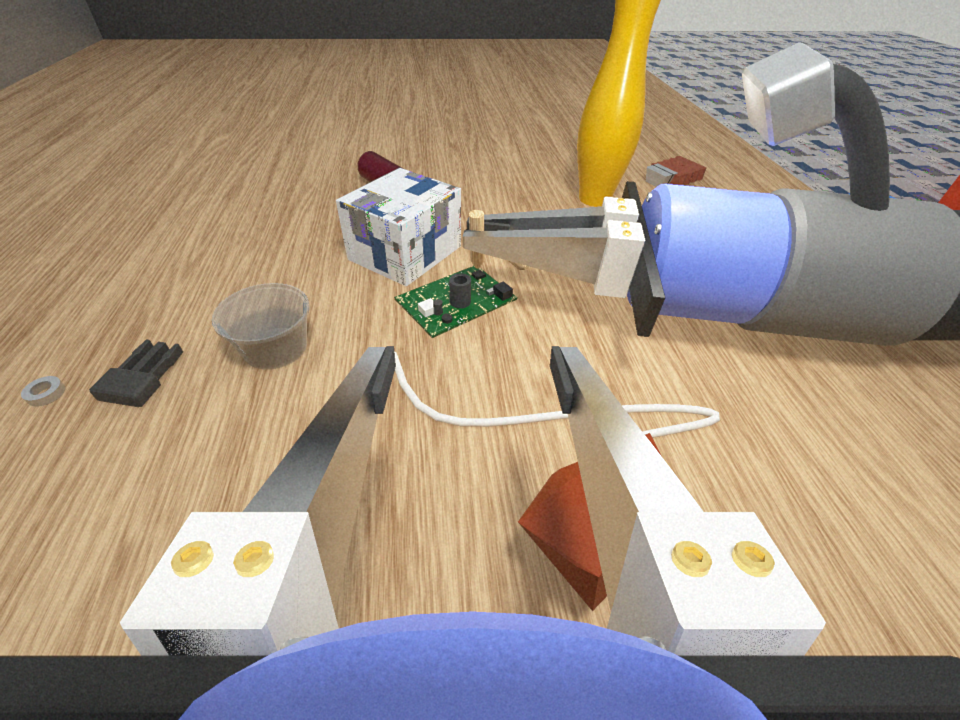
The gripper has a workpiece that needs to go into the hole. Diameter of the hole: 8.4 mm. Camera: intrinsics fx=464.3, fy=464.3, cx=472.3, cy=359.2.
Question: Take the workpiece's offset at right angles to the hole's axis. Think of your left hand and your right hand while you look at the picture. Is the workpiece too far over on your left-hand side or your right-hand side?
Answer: It's too far over on the right-hand side.
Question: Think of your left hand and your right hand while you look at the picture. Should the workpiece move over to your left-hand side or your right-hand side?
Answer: It should move over to the left-hand side.
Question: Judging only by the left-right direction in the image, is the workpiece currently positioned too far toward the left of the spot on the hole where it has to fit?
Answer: No
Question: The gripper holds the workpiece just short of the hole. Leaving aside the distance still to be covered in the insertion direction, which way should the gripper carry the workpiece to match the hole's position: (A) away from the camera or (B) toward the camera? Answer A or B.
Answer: B
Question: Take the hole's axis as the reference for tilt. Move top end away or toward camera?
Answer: away
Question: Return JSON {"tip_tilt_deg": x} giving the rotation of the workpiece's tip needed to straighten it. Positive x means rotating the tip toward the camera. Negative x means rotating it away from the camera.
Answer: {"tip_tilt_deg": 4.4}
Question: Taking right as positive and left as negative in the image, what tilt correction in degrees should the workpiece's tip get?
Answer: -2.7°
